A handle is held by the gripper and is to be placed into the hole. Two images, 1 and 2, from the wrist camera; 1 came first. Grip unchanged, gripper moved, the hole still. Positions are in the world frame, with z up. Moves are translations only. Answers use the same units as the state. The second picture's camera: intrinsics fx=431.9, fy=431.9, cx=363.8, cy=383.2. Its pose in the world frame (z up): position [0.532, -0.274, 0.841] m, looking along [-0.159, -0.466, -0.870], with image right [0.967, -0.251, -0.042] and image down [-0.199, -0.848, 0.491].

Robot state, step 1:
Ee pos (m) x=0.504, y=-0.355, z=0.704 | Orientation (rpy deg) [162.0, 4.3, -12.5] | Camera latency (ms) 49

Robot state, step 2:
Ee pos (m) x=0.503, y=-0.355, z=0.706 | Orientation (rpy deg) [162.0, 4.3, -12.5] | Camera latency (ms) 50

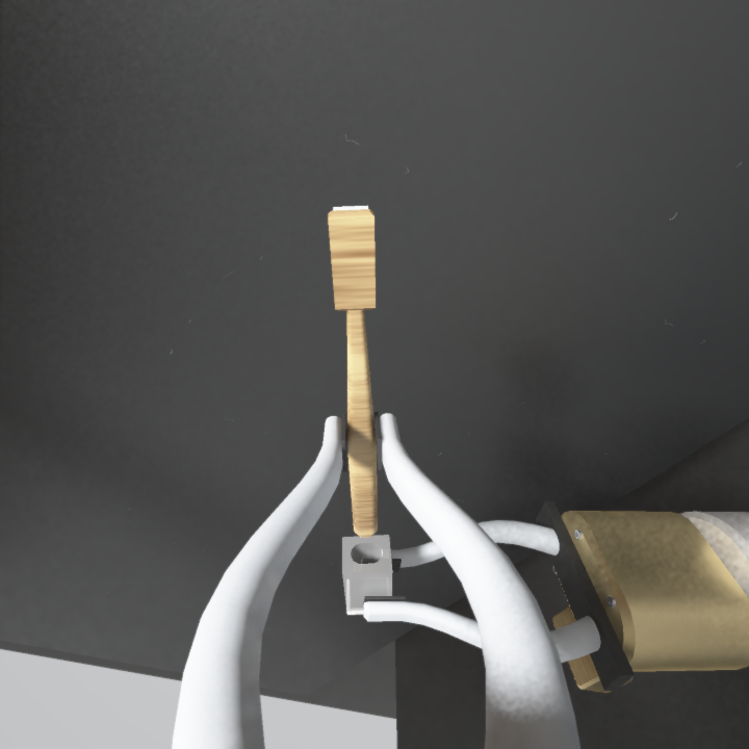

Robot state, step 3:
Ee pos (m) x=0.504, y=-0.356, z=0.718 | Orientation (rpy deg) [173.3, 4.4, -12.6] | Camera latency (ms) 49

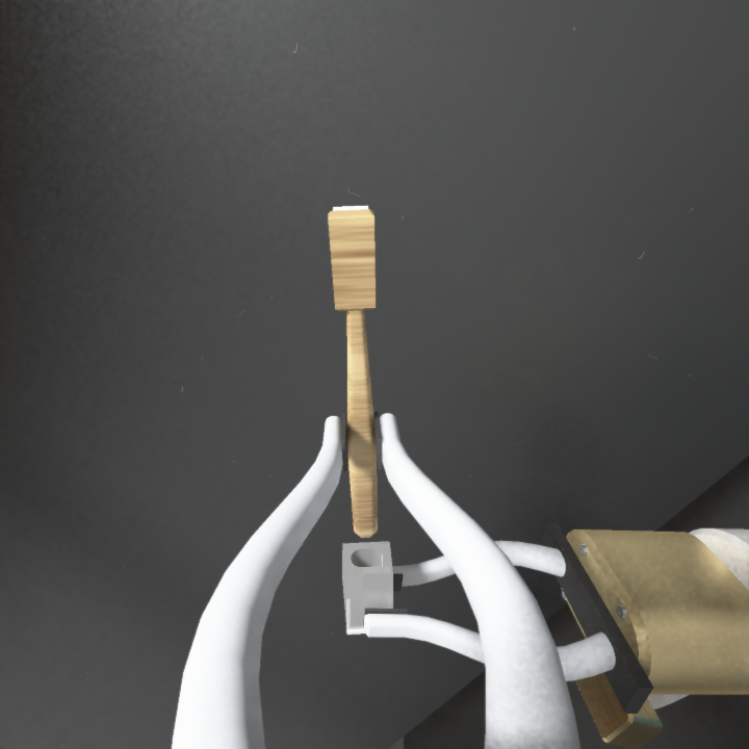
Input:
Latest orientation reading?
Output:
[173.3, 4.4, -12.6]
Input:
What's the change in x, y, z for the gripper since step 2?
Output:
x=0.001, y=-0.001, z=0.012
